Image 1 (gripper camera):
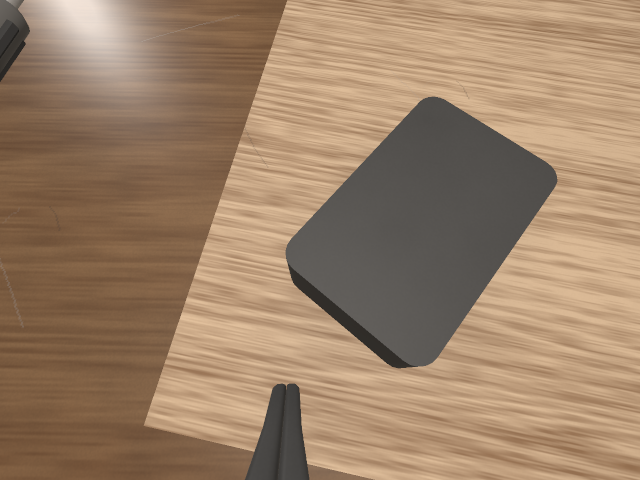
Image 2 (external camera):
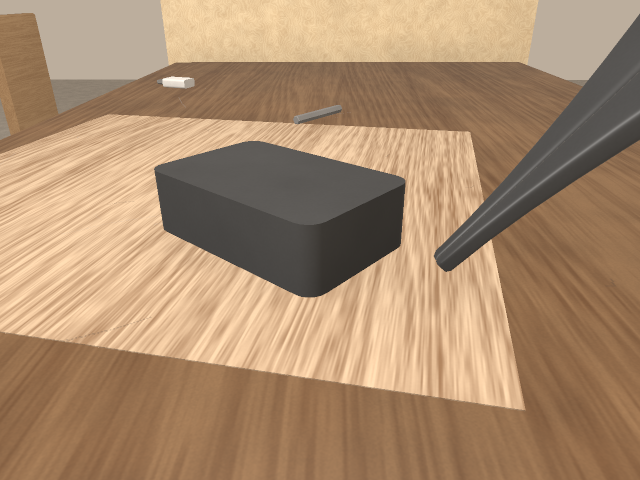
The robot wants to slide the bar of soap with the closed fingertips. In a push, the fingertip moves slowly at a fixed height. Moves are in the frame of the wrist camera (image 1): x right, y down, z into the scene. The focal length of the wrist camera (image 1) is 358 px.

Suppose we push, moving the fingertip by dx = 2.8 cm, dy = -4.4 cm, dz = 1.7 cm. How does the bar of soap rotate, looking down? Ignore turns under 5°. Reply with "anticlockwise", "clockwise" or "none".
clockwise

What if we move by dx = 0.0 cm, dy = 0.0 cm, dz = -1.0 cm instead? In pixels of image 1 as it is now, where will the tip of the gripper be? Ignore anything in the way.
(283, 402)

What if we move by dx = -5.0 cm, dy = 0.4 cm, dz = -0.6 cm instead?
(125, 408)
